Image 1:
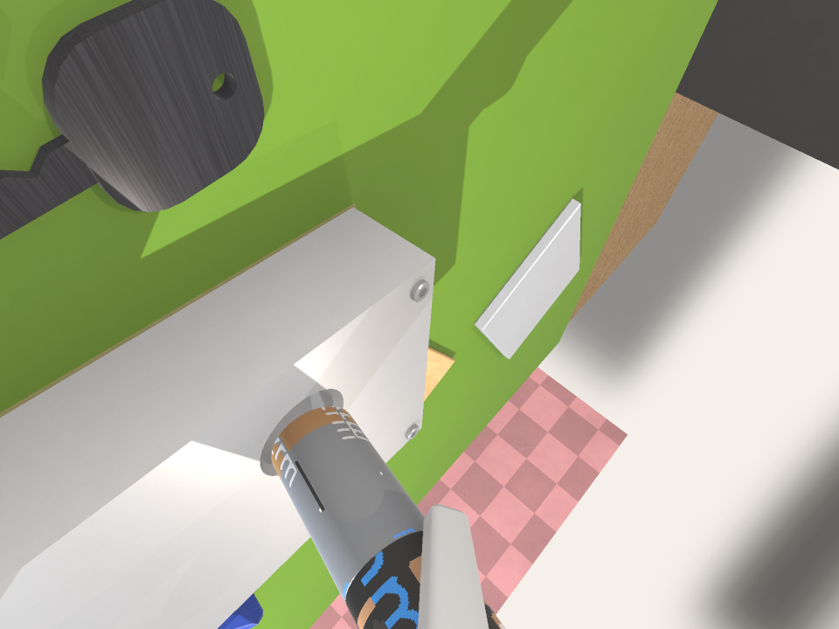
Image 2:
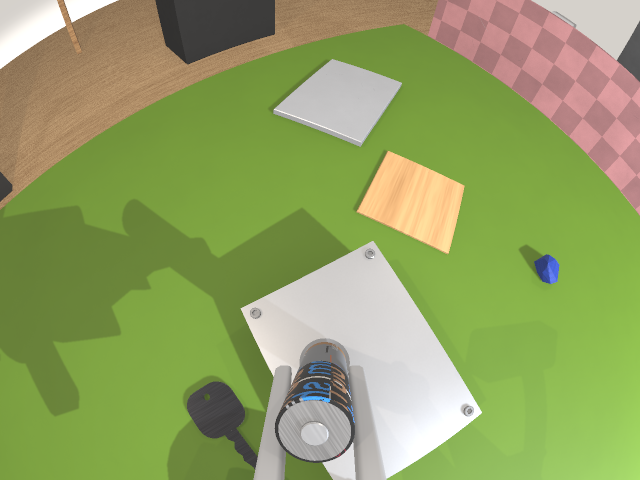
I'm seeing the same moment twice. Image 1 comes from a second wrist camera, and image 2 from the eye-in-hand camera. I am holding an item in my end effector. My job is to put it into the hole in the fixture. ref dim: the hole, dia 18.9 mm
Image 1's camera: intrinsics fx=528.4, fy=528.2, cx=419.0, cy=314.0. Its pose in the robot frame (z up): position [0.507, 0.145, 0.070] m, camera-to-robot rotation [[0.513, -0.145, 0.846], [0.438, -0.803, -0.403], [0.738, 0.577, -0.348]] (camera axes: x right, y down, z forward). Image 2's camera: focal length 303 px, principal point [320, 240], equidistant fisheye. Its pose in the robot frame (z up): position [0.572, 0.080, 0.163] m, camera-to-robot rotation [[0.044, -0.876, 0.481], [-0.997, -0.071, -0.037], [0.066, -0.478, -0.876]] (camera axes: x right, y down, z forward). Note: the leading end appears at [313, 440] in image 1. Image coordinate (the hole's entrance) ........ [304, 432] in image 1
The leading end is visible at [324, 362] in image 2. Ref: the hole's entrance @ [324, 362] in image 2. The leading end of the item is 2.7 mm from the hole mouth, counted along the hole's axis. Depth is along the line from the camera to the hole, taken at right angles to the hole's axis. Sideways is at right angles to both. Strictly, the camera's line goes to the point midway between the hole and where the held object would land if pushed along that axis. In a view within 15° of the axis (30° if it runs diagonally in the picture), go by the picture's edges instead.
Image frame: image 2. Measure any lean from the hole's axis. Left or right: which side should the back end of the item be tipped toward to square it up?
Right

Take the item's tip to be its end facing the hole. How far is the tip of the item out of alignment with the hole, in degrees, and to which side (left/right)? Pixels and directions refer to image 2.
2 degrees, right

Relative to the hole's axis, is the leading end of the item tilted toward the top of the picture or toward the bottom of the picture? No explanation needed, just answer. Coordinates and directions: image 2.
up

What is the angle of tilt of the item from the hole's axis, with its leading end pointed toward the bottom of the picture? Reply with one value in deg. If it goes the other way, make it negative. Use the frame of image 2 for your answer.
-18

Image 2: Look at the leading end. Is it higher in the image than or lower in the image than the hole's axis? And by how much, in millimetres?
higher, 0.1 mm
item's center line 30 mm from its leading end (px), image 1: [386, 558]
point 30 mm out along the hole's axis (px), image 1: [410, 531]
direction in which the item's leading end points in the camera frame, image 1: [-0.55, -0.51, 0.66]
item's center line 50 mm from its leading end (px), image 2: [318, 407]
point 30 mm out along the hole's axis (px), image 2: [324, 358]
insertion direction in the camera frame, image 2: [0.02, 0.44, 0.90]
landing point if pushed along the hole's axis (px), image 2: [324, 362]
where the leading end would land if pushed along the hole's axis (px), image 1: [304, 432]

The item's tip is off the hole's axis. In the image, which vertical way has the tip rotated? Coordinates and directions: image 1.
Up

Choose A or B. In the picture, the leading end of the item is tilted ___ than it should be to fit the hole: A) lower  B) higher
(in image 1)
B
